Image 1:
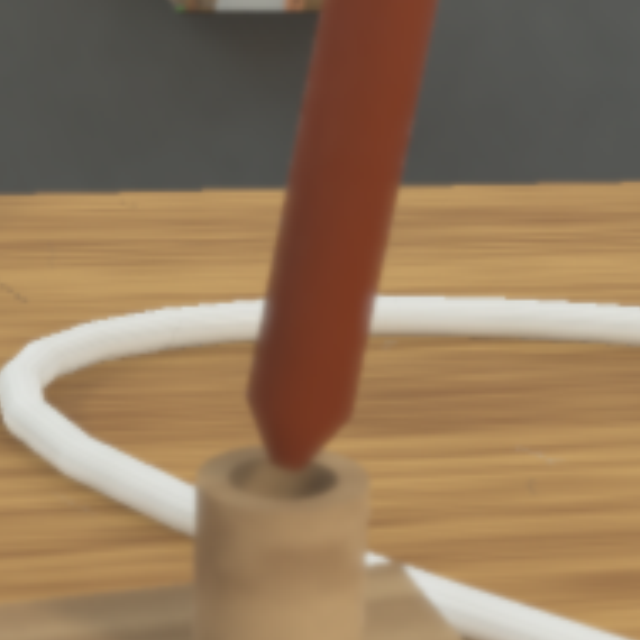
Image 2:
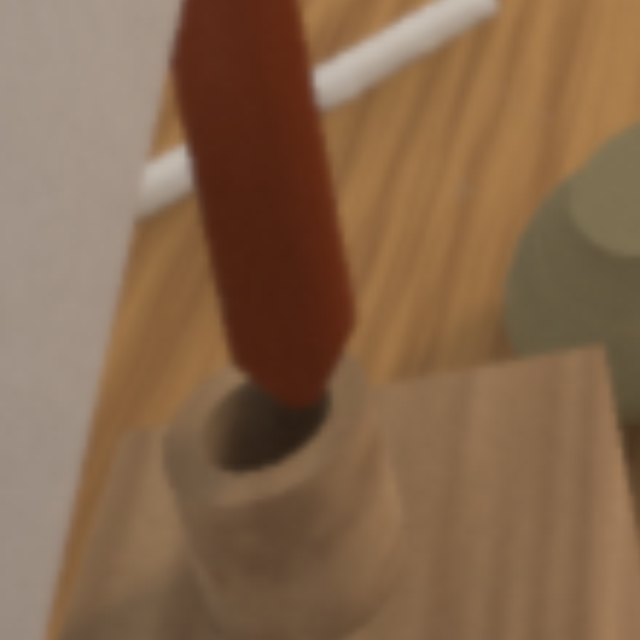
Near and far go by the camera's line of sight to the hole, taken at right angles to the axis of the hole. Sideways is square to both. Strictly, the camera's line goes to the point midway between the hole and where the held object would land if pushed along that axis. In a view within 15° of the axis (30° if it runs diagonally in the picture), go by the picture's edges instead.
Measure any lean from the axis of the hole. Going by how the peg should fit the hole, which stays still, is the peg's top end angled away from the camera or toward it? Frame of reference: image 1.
The top end is angled 3 degrees away from the camera.
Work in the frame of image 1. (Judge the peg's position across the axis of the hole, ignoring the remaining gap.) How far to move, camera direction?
3 mm away from the camera.
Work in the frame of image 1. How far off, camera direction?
3 mm too close to the camera.
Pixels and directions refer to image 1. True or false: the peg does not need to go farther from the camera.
False
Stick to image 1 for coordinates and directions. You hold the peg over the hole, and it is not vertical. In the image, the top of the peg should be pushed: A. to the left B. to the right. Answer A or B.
A
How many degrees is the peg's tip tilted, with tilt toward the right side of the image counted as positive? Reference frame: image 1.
-9°
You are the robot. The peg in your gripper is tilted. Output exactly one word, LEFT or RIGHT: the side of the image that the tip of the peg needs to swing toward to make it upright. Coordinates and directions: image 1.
RIGHT
